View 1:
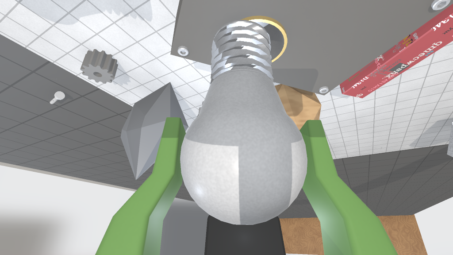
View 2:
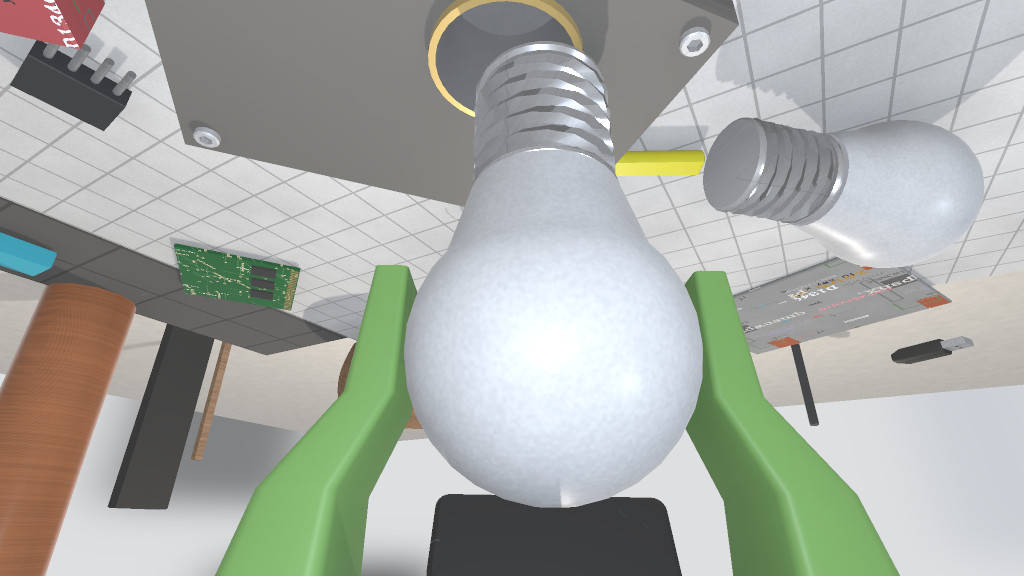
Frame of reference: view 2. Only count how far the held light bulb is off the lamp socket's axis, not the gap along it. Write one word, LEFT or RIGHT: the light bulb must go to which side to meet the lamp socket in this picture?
LEFT
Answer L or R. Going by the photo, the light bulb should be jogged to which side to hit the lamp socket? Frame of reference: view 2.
L
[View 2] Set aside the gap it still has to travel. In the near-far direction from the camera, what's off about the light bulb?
It's too far from the camera.
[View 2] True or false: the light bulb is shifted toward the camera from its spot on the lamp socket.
False
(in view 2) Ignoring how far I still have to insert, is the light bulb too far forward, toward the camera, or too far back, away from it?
It's too far back.
